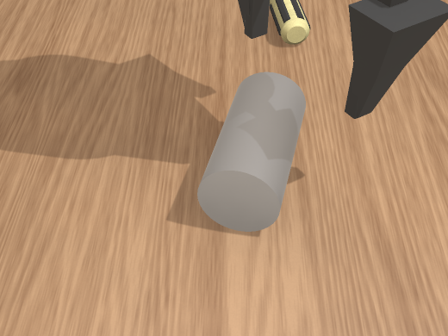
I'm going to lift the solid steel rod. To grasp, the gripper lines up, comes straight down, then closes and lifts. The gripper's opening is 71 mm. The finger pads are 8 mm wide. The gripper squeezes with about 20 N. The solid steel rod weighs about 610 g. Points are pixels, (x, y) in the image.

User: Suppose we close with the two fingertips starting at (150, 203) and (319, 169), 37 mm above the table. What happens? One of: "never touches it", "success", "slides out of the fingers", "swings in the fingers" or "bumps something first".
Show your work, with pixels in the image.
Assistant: Way in: clear.
Between the pads: nothing. They close 3 mm short of it.
Answer: never touches it
